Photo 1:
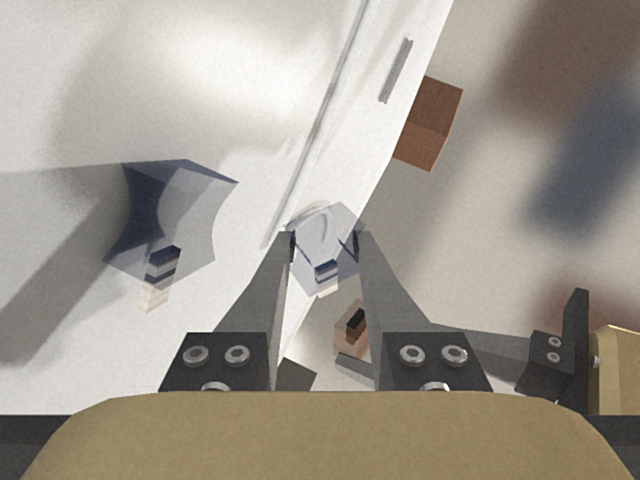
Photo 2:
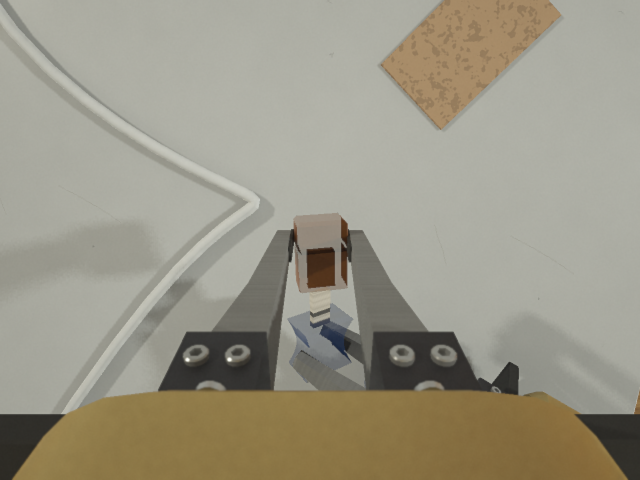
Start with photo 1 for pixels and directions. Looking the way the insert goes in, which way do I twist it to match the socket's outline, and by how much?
Counterclockwise, 22°
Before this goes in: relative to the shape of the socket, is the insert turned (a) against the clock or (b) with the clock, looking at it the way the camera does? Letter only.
b
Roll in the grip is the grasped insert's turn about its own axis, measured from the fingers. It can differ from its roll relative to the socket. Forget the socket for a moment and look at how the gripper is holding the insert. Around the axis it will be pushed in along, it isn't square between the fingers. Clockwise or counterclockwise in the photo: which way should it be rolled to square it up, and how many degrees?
clockwise, 31 degrees
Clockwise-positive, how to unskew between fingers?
+31°
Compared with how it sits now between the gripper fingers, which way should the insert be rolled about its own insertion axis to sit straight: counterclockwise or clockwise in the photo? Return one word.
clockwise
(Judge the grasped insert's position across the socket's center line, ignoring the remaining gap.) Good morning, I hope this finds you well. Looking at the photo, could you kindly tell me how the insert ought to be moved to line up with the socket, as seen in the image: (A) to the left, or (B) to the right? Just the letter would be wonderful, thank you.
B
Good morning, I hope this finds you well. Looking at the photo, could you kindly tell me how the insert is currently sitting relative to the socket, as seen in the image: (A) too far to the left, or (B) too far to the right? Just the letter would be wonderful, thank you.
A
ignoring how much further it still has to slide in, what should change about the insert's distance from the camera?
make it closer
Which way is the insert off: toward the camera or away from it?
Away from the camera, 7 mm.
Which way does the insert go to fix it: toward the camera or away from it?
Toward the camera, 7 mm.
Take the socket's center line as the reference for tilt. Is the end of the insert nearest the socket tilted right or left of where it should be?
right
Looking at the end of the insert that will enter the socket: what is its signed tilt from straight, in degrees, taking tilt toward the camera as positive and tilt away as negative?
2°
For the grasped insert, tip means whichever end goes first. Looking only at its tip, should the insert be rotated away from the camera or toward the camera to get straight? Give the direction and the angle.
Away from the camera, 2°
